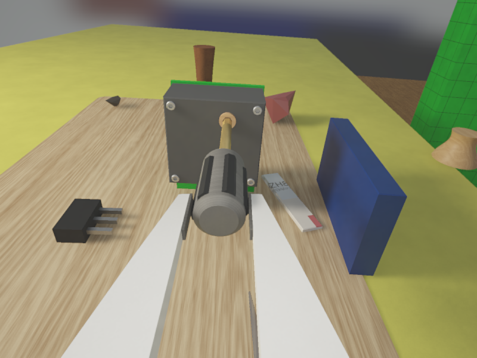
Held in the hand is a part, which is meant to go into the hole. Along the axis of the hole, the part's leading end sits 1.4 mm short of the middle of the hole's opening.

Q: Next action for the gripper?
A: Turn the part 3° clockwise, as seen from its rear end. Then guide it straight in.
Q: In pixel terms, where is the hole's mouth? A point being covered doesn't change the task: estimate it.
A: (227, 121)
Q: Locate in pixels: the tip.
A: (227, 122)
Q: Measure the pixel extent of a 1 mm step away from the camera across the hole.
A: 1.4
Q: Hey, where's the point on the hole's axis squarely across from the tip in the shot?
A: (227, 122)
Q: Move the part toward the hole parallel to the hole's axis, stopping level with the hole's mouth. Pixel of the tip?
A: (227, 121)
